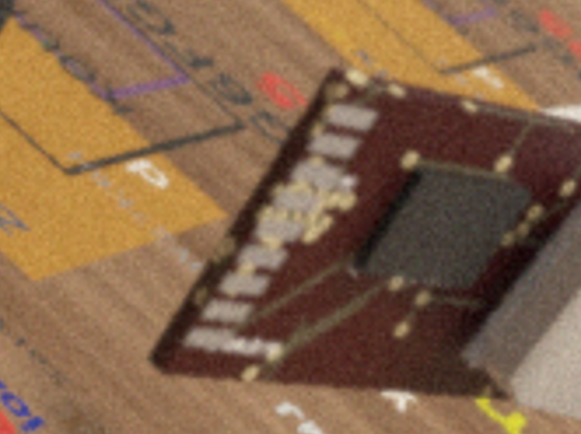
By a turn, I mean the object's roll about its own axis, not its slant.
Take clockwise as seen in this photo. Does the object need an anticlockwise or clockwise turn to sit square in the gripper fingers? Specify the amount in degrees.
4 deg clockwise
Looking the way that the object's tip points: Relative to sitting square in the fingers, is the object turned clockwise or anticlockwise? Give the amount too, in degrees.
4 deg clockwise
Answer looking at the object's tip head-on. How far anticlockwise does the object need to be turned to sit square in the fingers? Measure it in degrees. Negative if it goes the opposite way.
-4
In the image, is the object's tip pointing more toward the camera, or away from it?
Toward
